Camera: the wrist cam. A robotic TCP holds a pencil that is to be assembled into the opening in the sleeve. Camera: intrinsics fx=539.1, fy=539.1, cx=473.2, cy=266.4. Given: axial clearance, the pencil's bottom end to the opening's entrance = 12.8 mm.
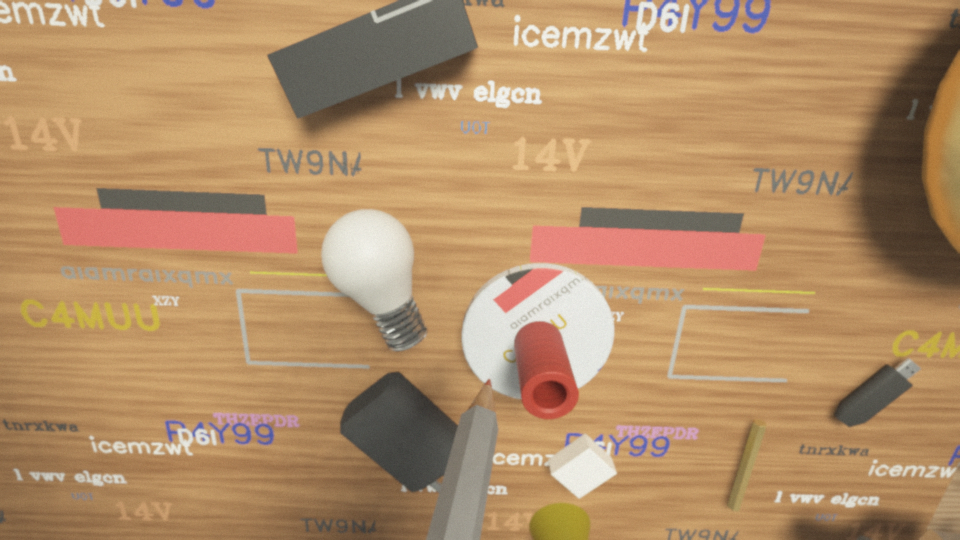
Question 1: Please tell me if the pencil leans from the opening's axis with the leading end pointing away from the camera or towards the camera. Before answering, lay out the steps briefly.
Leading end at (489, 380)
50 mm back along its center line: (461, 503)
If it were straight, that would be at (495, 510)
The difference has a component of 9.4 px towards the camera
At about 3.38 px/mm, that's 9.4 / 3.38 = 2.8 mm
Its back end leans asin(2.8 / 50) = 3° that way, so its leading end points away from the camera
Final answer: away

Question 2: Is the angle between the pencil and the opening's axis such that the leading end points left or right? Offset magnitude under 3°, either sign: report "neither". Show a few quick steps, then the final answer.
Leading end at (489, 380)
50 mm back along its center line: (461, 503)
If it were straight, that would be at (495, 510)
The difference has a component of 32.4 px left
At about 4.46 px/mm, that's 32.4 / 4.46 = 7.3 mm
Its back end leans asin(7.3 / 50) = 8° that way, so its leading end points right
Final answer: right

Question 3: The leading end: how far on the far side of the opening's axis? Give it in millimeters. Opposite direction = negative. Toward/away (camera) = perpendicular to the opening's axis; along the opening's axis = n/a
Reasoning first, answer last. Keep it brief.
Leading end at (489, 380), opening at (550, 396)
Gap along the axis ≈ 12.8 mm
Pushed straight in, it lands at (488, 357)
Its miss has a component of 47.0 px towards the camera
Scale that way ≈ 2.5 px/mm
Offset = 47.0 / 2.5 = 18.8 mm
Final answer: -18.8
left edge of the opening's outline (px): (533, 399)
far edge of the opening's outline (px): (551, 410)
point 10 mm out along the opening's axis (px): (554, 415)
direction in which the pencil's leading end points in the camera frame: [0.15, -0.35, 0.92]
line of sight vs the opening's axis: 37°
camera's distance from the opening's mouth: 19.1 cm
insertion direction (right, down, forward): [0.00, -0.39, 0.92]
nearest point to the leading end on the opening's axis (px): (555, 421)
